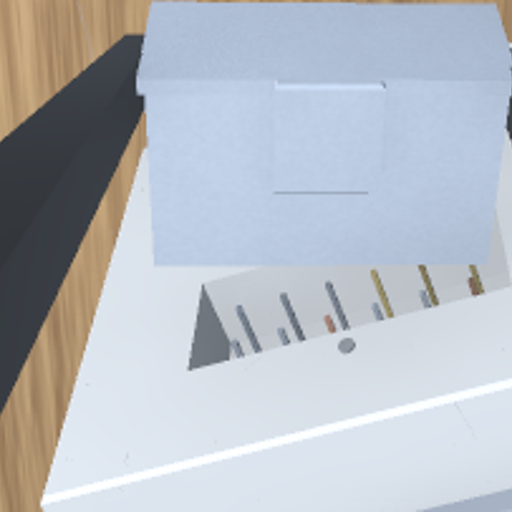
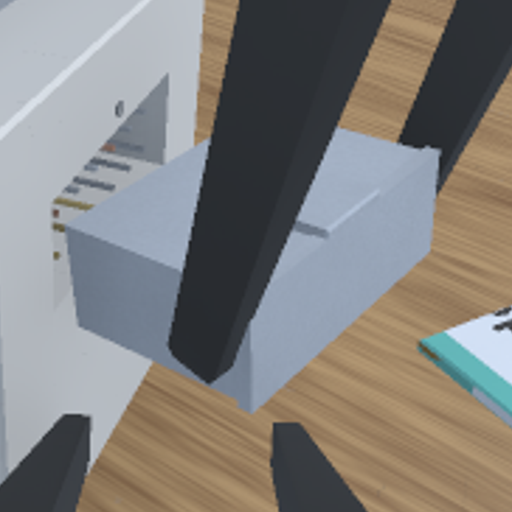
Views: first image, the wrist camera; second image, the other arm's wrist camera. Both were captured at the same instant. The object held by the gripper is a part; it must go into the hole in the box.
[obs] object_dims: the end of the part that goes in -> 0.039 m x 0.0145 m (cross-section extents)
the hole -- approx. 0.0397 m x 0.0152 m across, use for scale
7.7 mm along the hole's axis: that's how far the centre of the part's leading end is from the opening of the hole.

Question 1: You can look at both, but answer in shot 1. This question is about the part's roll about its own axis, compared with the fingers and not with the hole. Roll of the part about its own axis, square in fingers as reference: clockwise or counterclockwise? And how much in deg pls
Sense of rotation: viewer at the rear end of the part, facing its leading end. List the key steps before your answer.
Across its leading end, its midline runs from [160, 223] to [477, 222]
Square in the fingers, that would run from [161, 217] to [479, 228]
So it's rolled about 3° counterclockwise
Answer: 3 degrees counterclockwise
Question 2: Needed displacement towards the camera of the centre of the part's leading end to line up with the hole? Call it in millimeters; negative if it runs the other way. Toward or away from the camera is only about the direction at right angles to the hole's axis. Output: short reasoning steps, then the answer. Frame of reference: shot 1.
Shot 1: leading end at [320, 223], hole at [346, 284]
Shot 2: leading end at [173, 208], hole at [116, 181]
Let g be the gap along the axis, d the offset away from shot 1's camera, and s the offset to the right in shot 1
s ≈ -0.1 mm
In shot 1 it looks 7.8 mm out along the axis: 0.79 g + 0.62 d = 7.8
In shot 2 it looks 1.9 mm across the axis (down is positive): 0.69 d + 0.72 s = 1.9
Solving: g = 7.6 mm, d = 2.9 mm
Answer: 2.9
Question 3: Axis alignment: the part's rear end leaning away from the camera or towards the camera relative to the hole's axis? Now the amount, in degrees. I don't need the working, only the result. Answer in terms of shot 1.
11 degrees towards
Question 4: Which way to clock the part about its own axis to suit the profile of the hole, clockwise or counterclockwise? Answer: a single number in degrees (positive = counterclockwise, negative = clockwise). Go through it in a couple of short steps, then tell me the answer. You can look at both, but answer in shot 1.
Across its leading end, its midline runs from [160, 223] to [477, 222]
Matched to the hole, that would run from [160, 220] to [478, 225]
So it's rolled about 2° counterclockwise
Answer: -2
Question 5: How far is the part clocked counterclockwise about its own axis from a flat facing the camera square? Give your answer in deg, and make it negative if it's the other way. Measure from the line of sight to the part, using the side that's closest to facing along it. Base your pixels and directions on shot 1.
3
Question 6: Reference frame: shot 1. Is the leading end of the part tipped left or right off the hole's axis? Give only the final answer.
Left
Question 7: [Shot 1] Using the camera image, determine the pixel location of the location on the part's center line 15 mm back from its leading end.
[324, 125]
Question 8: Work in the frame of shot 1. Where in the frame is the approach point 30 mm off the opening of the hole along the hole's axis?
[264, 82]
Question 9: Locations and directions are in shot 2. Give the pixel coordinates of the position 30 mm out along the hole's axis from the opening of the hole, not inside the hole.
[342, 231]
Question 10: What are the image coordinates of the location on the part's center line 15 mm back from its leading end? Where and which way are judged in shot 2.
[267, 242]
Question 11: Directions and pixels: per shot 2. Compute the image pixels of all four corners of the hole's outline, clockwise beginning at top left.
[169, 70], [164, 165], [53, 311], [52, 202]
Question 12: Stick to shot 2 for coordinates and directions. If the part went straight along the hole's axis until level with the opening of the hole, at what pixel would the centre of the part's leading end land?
[118, 196]
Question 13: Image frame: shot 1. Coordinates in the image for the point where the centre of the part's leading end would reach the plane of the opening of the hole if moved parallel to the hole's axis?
[340, 271]
